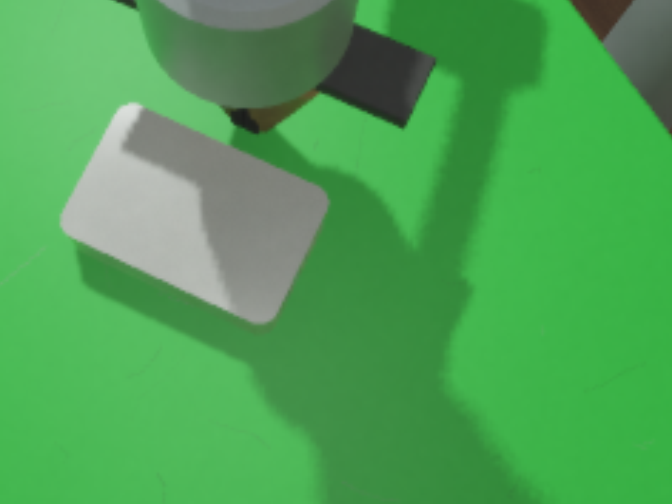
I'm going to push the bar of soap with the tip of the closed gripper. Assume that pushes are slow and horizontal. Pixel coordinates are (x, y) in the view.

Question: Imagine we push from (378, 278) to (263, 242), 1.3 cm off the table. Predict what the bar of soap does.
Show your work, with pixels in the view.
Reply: In the view, it goes mostly left.
The center of mass is at (196, 220).
The push's line passes through the center of mass.
Pushing left, through the center of mass, slides it with almost no turn.
Answer: It slides along with almost no turn.
